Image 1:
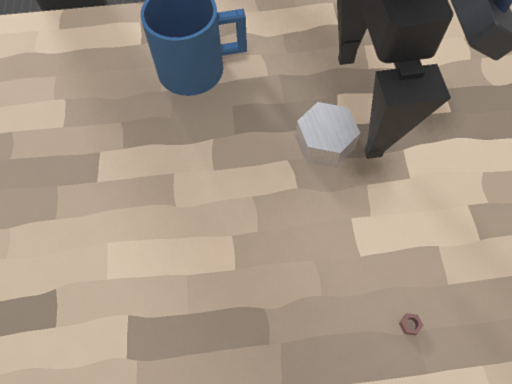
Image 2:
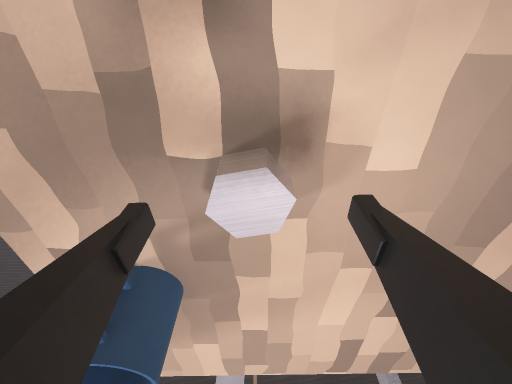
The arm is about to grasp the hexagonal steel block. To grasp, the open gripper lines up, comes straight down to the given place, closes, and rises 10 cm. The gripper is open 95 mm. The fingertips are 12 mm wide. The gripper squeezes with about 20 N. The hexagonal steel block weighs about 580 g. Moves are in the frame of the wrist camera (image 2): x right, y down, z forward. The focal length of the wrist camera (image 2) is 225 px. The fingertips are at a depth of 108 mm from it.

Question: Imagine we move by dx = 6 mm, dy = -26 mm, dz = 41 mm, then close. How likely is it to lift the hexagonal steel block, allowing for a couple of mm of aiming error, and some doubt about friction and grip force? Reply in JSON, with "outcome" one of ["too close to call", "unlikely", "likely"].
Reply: {"outcome": "too close to call"}

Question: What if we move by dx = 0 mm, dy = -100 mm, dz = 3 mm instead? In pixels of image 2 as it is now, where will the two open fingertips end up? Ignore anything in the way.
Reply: (155, 12) and (346, 3)

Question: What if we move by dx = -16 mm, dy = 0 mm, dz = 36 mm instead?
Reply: (153, 208) and (301, 203)

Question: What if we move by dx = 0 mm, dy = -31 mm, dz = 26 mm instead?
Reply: (172, 158) and (331, 152)

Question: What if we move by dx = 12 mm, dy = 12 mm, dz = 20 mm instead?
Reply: (190, 230) and (356, 225)

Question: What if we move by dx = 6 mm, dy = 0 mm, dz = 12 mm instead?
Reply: (173, 211) and (351, 205)

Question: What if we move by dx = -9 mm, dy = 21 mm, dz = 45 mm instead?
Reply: (169, 237) and (308, 232)

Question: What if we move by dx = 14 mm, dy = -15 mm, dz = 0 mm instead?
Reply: (182, 182) and (379, 175)

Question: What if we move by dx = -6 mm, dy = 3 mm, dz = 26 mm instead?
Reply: (162, 214) and (321, 208)
